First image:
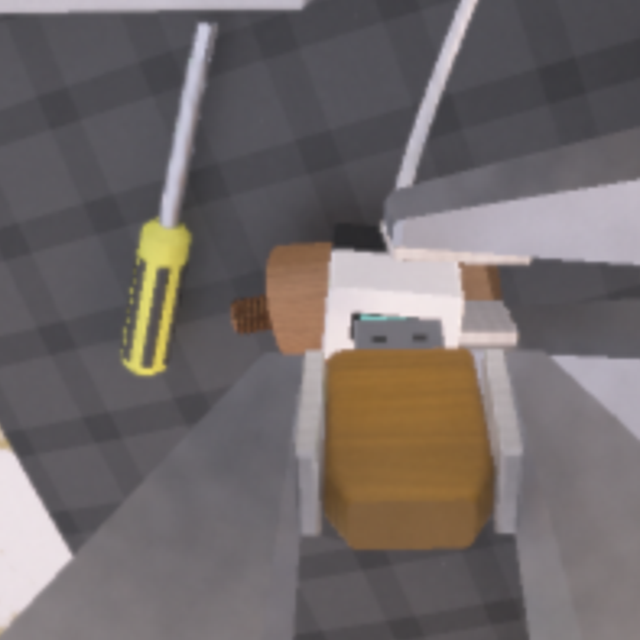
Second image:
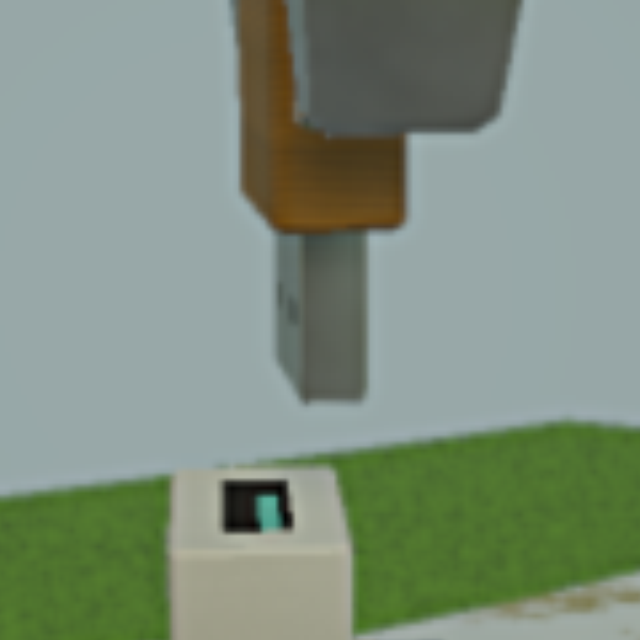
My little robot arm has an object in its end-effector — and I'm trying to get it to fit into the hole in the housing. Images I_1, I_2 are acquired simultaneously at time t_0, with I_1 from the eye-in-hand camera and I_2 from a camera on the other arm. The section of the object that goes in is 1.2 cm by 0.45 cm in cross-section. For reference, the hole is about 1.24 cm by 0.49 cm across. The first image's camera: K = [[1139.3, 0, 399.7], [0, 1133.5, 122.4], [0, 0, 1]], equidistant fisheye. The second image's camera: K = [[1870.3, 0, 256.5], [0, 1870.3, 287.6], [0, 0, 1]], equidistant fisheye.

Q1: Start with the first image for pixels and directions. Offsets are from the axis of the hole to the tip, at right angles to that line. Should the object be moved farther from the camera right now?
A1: Yes

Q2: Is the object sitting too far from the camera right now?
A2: No

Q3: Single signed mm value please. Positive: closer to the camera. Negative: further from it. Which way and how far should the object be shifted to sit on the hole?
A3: -4

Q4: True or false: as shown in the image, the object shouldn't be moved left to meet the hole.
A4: False

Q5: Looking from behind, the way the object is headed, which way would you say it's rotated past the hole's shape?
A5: Counterclockwise.

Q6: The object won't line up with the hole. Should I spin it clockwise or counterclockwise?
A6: Spin it 6° clockwise.

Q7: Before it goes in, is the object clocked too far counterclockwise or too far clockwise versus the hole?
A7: counterclockwise
